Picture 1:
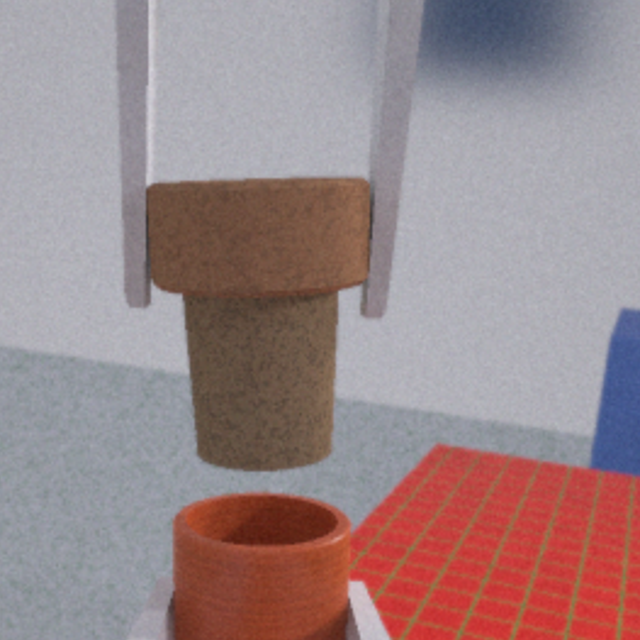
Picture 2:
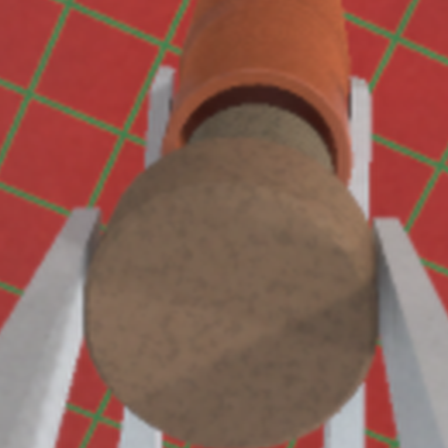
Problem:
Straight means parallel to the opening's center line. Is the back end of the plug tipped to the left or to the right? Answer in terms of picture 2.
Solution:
left
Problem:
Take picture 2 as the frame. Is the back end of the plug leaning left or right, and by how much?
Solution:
Left, 2°
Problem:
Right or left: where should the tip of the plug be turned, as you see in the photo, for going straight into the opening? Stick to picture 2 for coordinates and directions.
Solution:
left
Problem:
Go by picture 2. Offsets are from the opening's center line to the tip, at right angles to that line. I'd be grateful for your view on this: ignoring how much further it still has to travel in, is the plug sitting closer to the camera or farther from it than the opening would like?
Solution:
closer
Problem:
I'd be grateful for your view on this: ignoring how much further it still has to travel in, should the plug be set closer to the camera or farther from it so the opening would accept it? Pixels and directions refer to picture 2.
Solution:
farther
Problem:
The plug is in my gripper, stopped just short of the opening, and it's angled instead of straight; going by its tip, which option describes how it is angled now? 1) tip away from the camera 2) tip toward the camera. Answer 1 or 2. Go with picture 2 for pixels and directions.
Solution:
2
